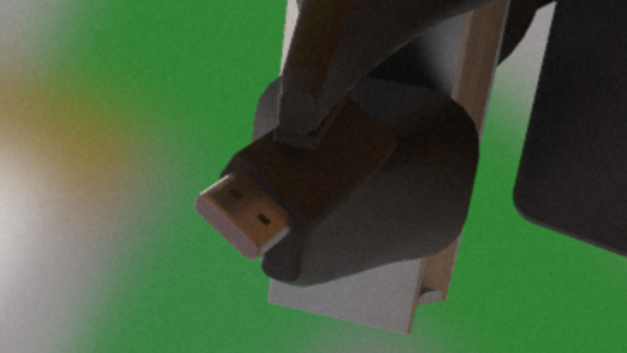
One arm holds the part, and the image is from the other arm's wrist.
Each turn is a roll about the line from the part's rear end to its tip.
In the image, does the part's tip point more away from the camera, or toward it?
Toward
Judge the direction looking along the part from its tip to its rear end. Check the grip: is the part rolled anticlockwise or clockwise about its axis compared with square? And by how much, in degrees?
Clockwise, 28°
